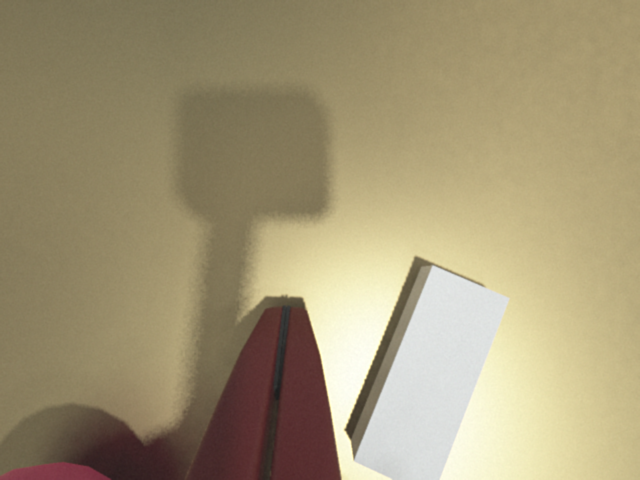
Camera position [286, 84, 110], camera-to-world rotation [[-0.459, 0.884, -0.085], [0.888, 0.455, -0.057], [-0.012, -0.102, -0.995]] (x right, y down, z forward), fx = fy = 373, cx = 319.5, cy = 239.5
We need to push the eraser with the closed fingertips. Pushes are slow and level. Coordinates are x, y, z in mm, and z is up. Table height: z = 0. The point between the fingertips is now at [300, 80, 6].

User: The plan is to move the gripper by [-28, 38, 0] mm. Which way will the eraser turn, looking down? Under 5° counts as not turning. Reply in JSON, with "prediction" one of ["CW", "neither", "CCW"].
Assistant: {"prediction": "CW"}

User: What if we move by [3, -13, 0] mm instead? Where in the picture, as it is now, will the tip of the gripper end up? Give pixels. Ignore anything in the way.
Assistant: [240, 302]

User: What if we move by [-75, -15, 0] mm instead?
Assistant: [362, 58]

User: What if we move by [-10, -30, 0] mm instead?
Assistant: [209, 232]

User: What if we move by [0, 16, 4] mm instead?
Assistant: [339, 342]
